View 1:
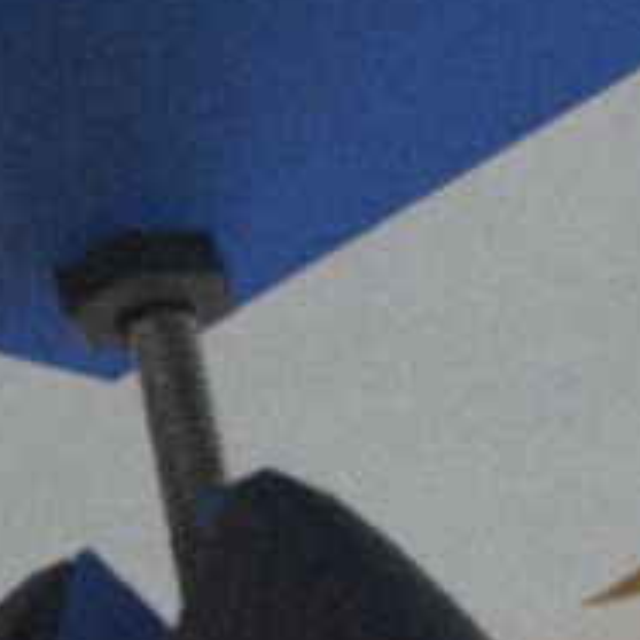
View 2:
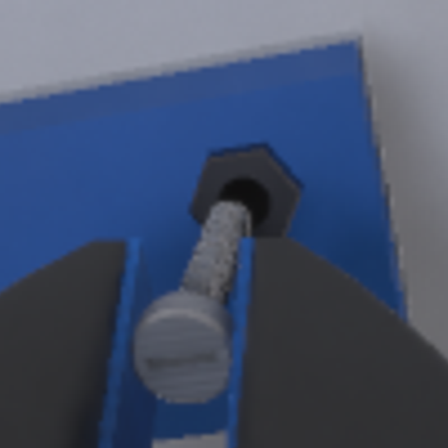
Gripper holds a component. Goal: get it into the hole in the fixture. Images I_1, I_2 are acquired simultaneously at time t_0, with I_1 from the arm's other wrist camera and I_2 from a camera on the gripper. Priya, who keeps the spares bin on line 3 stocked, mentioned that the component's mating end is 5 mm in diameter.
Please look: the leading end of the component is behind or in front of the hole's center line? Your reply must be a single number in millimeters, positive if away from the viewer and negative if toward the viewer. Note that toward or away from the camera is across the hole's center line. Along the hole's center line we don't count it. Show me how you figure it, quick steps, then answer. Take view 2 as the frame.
View 2: tip at (230,221), hole at (244,203)
View 1: tip at (163,327), hole at (153,317)
Let g be the gap along the axis, d the offset away from view 2's camera, and s the offset to the right in view 2
s ≈ -0.9 mm
In view 2 it looks 2.4 mm out along the axis: 0.28 g + 0.96 d + 0.01 s = 2.4
In view 1 it looks 0.8 mm out along the axis: 0.9 g - 0.44 d + 0.07 s = 0.8
Solving: g = 1.9 mm, d = 2.0 mm
Final answer: 2.0
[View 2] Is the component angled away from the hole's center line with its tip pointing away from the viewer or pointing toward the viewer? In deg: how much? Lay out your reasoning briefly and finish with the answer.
Tip at (230,221)
30 mm back along its center line: (189,336)
If it were straight, that would be at (198,312)
The difference has a component of 26.4 px away from the viewer
At about 10.21 px/mm, that's 26.4 / 10.21 = 2.6 mm
Its rear end leans asin(2.6 / 30) = 5° that way, so its tip points toward the viewer
Final answer: Toward, 5 deg
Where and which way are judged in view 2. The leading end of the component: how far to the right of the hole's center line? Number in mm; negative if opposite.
-0.9
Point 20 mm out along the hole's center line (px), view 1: (208,575)
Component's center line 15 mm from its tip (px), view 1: (201,515)
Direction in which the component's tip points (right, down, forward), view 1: [-0.25, -0.81, 0.52]
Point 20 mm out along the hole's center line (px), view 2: (226,256)
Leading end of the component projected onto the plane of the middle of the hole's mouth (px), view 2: (231,216)
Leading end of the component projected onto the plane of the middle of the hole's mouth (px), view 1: (158,303)
